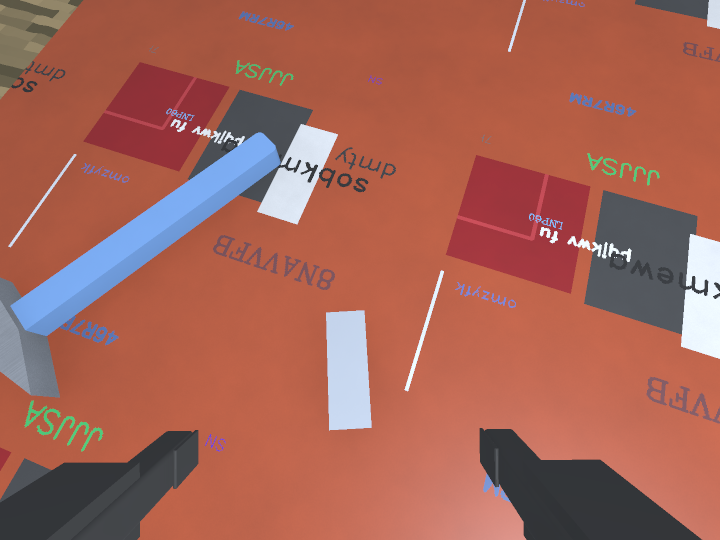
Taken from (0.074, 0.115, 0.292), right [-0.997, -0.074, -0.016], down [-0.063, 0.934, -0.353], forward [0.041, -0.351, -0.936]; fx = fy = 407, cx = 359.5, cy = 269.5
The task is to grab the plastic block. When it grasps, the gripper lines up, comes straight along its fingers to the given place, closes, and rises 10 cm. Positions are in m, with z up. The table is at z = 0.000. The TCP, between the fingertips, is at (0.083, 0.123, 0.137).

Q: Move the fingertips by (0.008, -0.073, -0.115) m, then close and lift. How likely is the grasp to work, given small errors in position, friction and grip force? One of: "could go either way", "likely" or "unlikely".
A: likely

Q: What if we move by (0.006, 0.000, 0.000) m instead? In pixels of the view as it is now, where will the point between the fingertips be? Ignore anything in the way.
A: (320, 444)

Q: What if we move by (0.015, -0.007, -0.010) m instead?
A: (302, 421)
